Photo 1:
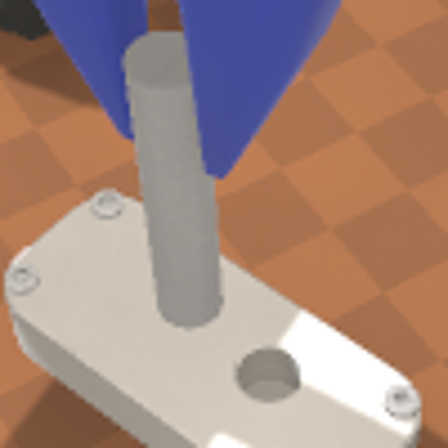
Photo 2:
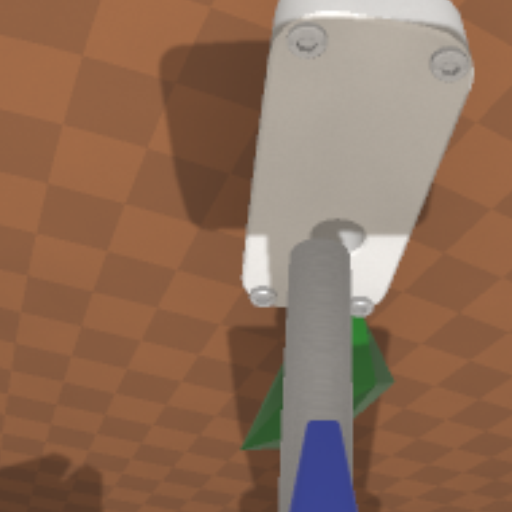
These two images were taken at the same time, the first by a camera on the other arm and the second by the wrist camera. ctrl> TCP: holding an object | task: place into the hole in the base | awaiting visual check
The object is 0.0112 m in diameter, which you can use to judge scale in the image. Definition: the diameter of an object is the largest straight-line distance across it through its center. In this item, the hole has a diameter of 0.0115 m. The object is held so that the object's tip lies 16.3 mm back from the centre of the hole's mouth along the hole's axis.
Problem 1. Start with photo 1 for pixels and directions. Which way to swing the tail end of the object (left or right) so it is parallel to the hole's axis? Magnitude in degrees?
0 degrees
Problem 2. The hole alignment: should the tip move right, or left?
right
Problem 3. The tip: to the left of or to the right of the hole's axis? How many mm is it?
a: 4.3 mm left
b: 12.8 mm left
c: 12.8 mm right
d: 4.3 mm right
b
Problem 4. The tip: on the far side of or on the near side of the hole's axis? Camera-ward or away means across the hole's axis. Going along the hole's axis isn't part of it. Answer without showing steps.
far side
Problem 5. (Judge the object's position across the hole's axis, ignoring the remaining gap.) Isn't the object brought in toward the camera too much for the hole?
No
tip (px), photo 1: x=190, y=301
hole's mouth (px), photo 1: x=269, y=372
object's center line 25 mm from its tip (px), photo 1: x=180, y=206
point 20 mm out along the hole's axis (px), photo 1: x=267, y=305
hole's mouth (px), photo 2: x=337, y=239
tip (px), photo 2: x=320, y=258
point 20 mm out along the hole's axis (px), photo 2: x=337, y=315
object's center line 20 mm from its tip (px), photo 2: x=318, y=350
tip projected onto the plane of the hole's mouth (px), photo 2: x=321, y=195
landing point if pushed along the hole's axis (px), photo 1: x=195, y=355
